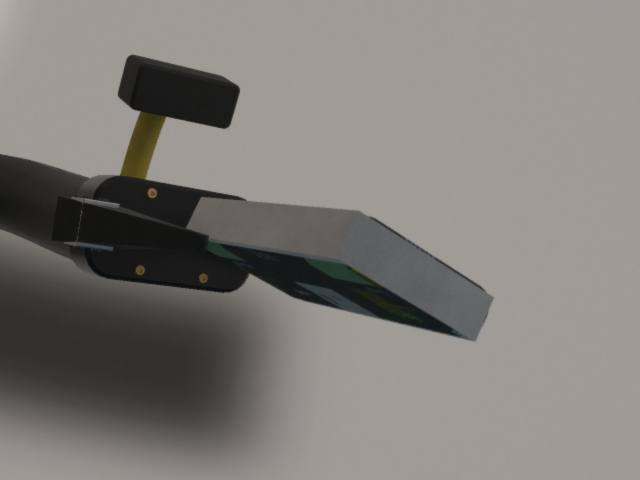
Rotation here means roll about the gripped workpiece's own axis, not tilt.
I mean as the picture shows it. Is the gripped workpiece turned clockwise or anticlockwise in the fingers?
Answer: Clockwise

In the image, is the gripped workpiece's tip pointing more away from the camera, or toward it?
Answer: Toward

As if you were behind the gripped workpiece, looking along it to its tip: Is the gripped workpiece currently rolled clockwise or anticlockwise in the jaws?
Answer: Anticlockwise

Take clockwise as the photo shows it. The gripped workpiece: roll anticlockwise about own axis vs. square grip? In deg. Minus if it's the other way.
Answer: -18.8
